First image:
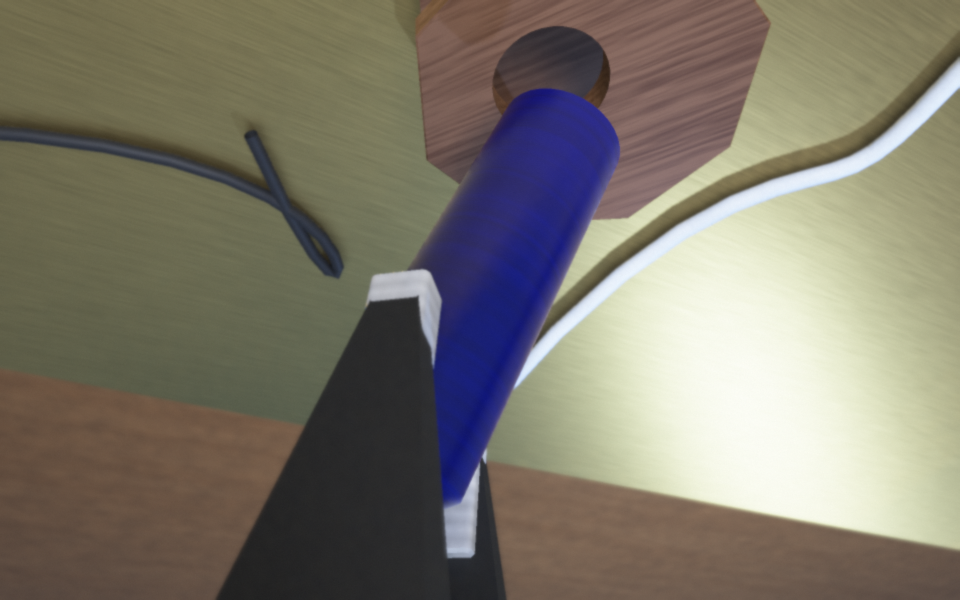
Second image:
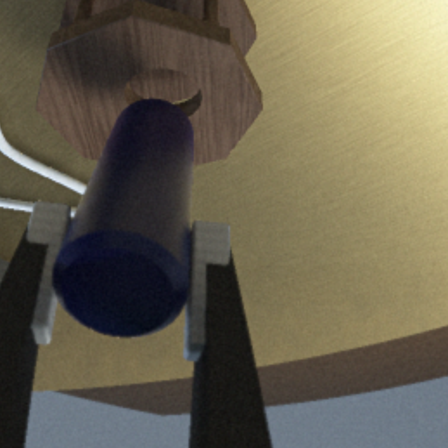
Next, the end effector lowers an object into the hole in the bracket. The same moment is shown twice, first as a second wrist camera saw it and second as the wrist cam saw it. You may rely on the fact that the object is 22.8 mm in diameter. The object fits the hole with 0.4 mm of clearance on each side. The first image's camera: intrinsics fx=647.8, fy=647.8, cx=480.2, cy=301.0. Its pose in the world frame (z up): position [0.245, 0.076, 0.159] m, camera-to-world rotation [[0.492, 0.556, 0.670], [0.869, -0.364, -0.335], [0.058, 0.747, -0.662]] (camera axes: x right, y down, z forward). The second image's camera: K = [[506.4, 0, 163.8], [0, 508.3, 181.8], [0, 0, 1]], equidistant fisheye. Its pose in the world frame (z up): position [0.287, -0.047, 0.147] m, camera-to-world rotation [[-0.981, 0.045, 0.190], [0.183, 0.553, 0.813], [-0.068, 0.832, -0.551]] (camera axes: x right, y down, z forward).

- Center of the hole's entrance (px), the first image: [551, 84]
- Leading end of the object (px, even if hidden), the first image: [563, 133]
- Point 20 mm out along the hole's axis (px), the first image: [565, 142]
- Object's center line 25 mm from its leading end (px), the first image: [510, 232]
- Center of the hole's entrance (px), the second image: [163, 96]
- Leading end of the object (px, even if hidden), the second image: [153, 134]
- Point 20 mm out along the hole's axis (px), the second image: [158, 149]
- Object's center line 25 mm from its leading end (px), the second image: [144, 173]
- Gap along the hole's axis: 14.9 mm
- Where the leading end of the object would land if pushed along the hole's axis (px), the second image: [157, 96]
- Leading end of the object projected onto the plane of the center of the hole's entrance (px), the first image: [553, 90]

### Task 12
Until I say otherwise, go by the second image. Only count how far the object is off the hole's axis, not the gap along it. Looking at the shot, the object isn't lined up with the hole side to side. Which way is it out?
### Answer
Left

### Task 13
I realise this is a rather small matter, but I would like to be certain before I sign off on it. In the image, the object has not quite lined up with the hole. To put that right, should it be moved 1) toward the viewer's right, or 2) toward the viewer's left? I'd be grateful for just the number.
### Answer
1

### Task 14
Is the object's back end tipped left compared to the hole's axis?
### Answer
Yes

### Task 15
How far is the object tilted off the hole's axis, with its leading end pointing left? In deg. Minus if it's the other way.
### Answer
-3

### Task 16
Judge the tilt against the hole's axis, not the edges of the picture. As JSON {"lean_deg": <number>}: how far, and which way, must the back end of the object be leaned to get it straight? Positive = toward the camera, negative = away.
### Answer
{"lean_deg": -30}
